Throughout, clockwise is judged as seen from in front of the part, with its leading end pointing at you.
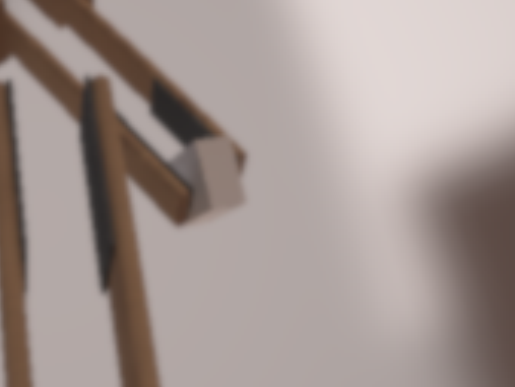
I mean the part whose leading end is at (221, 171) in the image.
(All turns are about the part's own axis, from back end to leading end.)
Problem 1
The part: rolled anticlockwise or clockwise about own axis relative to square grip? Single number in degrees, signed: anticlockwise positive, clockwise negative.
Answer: -23
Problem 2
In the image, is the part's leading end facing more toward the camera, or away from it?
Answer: Toward
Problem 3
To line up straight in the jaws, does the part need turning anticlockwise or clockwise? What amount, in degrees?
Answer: 23° anticlockwise
